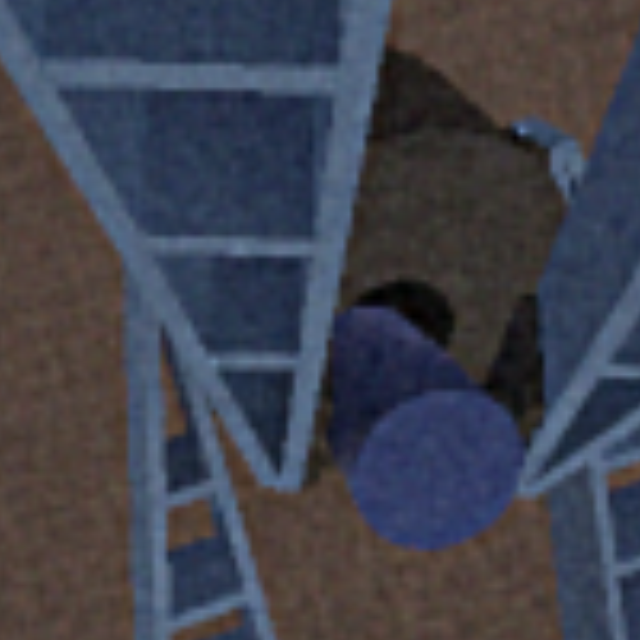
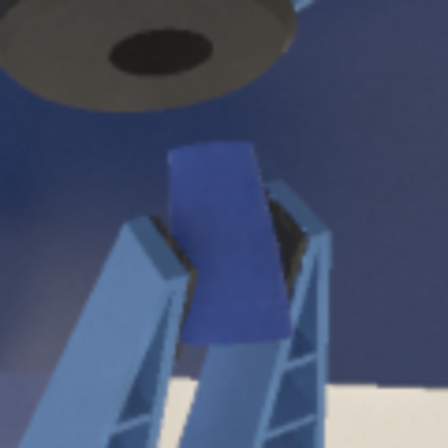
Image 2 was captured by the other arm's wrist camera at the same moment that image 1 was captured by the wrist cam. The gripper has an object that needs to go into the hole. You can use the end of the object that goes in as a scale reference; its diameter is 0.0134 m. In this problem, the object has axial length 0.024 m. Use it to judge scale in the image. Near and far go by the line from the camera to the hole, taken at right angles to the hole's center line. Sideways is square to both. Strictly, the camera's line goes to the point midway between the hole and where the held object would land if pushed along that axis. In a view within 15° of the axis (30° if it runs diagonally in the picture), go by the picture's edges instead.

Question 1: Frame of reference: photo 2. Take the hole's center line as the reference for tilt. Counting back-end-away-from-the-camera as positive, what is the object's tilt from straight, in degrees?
13 degrees

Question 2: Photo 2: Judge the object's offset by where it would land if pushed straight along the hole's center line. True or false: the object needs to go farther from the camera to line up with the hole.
False

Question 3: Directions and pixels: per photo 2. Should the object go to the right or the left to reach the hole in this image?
The left

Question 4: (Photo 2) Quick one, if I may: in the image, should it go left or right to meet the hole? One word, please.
left
